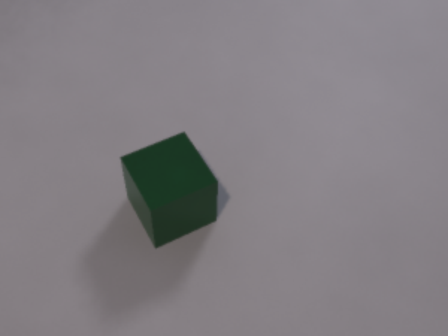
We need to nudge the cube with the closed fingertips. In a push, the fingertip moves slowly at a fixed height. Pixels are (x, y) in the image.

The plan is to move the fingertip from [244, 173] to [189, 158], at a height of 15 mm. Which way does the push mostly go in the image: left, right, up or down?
left

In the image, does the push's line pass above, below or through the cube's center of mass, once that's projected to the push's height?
Above it

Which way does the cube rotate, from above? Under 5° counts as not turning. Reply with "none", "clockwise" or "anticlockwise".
anticlockwise
